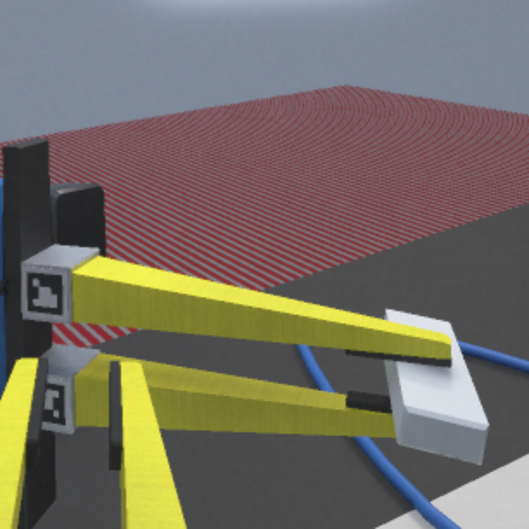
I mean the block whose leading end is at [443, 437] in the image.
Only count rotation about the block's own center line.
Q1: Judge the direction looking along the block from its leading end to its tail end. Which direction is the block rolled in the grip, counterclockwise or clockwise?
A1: clockwise
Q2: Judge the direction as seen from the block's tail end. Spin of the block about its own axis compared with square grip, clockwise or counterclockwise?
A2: counterclockwise
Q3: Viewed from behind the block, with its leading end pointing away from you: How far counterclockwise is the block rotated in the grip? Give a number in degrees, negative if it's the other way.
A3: 9
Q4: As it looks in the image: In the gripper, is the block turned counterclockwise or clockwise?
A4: clockwise
